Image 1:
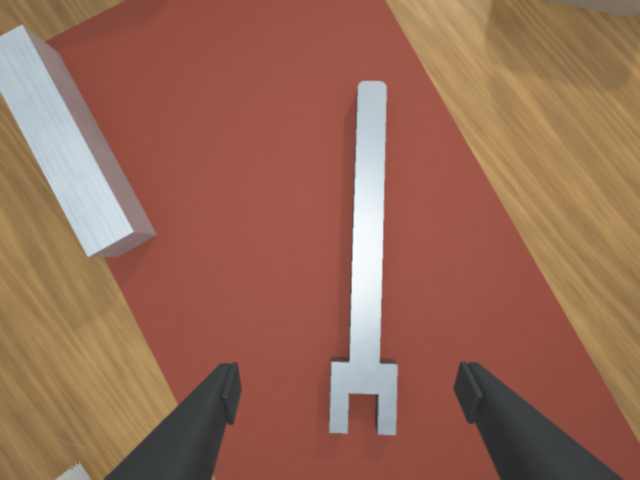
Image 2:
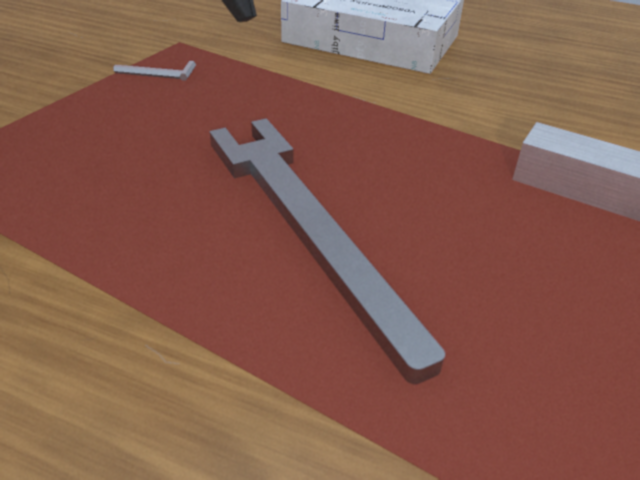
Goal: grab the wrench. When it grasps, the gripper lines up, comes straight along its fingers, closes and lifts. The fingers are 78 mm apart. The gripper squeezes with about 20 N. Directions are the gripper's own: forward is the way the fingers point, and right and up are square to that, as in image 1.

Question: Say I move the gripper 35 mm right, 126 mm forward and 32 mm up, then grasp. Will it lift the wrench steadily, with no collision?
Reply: No

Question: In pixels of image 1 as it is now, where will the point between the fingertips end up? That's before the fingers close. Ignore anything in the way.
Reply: (387, 183)

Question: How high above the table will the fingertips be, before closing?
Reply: 30 mm
